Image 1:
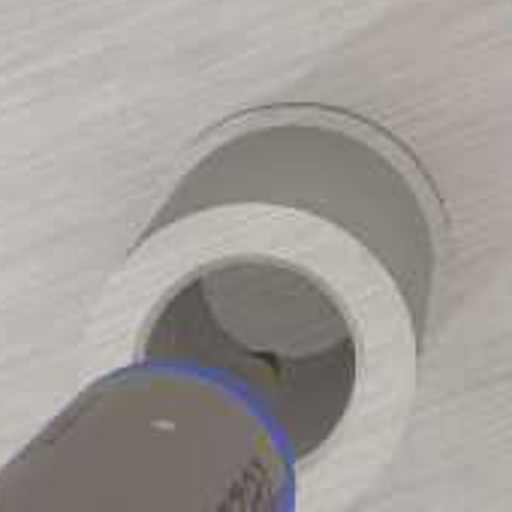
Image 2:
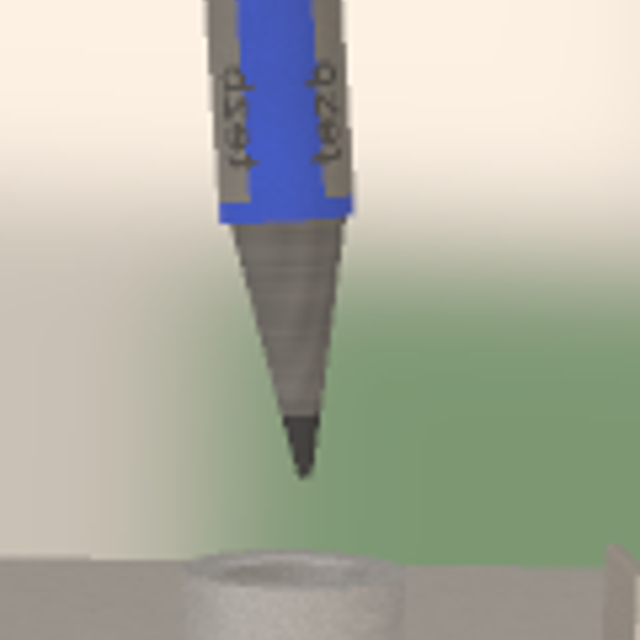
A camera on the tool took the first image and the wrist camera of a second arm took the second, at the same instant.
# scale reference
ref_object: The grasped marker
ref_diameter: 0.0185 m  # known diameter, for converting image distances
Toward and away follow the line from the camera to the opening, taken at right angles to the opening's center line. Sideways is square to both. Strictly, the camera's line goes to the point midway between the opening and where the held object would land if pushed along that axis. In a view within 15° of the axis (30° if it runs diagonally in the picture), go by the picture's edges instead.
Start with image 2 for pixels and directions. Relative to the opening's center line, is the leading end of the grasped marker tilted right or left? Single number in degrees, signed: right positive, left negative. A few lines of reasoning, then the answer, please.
Leading end at (305, 477)
50 mm back along its center line: (280, 112)
If it were straight, that would be at (315, 112)
The difference has a component of 34.7 px left
At about 7.41 px/mm, that's 34.7 / 7.41 = 4.7 mm
Its back end leans asin(4.7 / 50) = 5° that way, so its leading end points right
Answer: 5
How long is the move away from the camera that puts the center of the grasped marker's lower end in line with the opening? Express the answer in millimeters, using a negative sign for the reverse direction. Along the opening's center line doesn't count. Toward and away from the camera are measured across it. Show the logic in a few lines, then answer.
Image 2: leading end at (305, 477), opening at (294, 568)
Image 1: leading end at (267, 361), opening at (248, 371)
Let g be the gap along the axis, d the offset away from image 2's camera, and s the offset to the right in image 2
s ≈ 1.1 mm
In image 2 it looks 12.5 mm out along the axis: 0.98 g + 0.18 d = 12.5
In image 1 it looks -1.3 mm out along the axis: 0.27 g - 0.96 d + 0.02 s = -1.3
Solving: g = 11.9 mm, d = 4.7 mm
Answer: -4.7
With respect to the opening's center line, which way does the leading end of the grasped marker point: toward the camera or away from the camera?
away
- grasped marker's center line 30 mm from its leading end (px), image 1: (185, 466)
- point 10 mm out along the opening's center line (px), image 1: (236, 402)
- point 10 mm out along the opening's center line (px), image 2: (296, 495)
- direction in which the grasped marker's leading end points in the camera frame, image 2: [0.06, 0.99, 0.12]
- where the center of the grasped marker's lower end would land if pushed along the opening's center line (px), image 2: (302, 562)
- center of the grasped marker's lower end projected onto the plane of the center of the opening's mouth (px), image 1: (281, 326)
